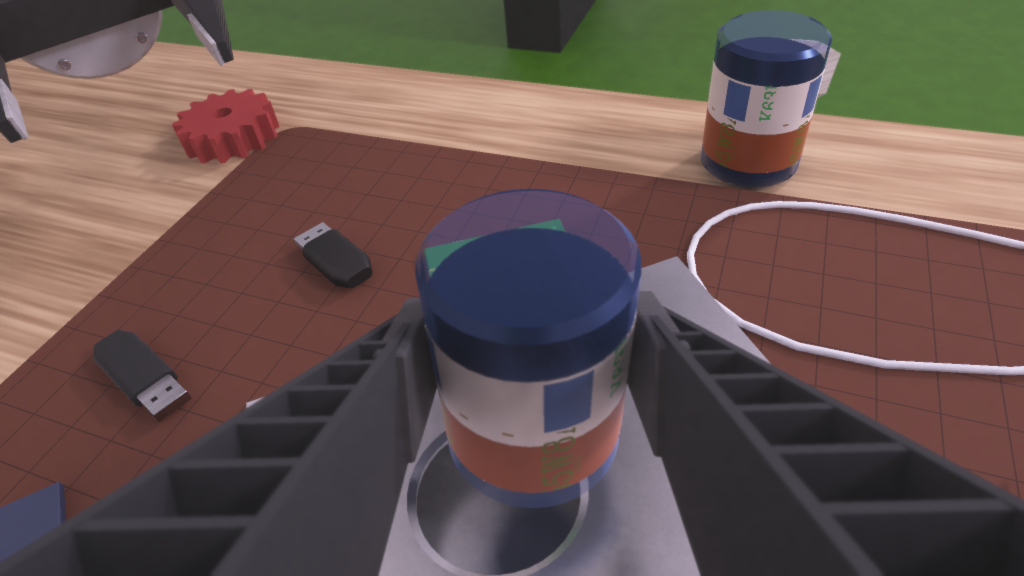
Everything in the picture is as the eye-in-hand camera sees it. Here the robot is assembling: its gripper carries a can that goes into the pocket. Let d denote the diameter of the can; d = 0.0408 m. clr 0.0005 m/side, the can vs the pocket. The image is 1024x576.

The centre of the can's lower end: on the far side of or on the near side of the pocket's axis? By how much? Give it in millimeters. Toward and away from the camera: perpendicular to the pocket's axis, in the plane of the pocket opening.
4.9 mm to the far side

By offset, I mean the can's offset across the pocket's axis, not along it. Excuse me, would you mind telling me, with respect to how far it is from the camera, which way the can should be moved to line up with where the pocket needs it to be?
Nearer the camera

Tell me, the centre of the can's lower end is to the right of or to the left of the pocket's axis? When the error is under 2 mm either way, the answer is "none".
right
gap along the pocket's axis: 15.1 mm
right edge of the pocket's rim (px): (578, 475)
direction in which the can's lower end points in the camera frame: [0.04, 0.71, 0.71]
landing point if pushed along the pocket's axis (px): (536, 464)

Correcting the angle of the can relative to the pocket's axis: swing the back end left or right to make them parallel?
left
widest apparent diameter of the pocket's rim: 167 px
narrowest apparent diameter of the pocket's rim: 152 px
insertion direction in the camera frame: [0.08, 0.70, 0.71]
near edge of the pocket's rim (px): (507, 571)
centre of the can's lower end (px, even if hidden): (533, 432)
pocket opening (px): (497, 488)
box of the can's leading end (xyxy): [457, 372, 609, 503]
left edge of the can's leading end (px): (457, 442)
